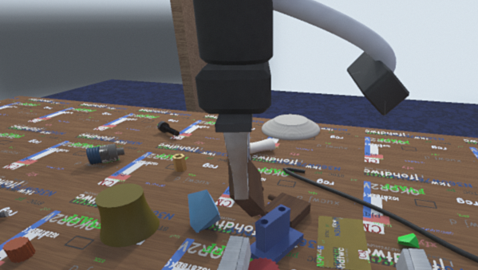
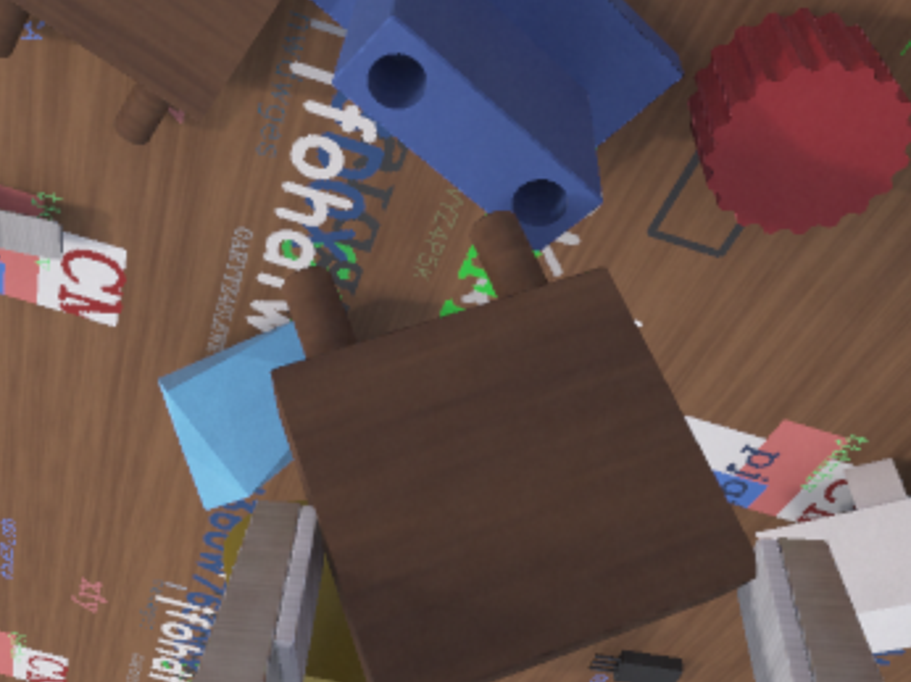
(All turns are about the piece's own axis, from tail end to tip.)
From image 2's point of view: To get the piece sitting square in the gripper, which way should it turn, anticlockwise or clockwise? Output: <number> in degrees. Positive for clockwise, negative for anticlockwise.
-5.6
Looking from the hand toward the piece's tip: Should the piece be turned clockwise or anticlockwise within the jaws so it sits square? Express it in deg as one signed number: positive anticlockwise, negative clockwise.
5.6
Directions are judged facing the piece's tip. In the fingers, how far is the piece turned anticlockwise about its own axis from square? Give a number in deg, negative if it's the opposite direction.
5.6
